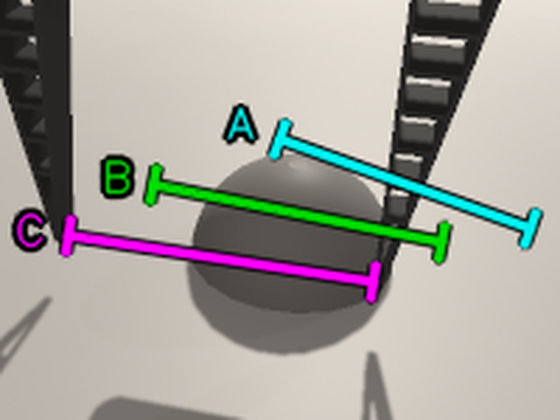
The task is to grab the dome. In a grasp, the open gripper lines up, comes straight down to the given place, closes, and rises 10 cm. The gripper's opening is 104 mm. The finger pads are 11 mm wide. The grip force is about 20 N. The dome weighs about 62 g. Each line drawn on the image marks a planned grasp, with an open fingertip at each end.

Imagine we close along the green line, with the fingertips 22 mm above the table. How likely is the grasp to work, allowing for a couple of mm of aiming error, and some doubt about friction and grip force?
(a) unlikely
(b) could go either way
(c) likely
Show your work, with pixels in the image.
Open fingertips: (153, 184) and (441, 242)
Way in: clear.
The fingers overlap it by 15 mm from their tips.
They meet a corner or a slope.
That's too steep for friction to hold.
Answer: a
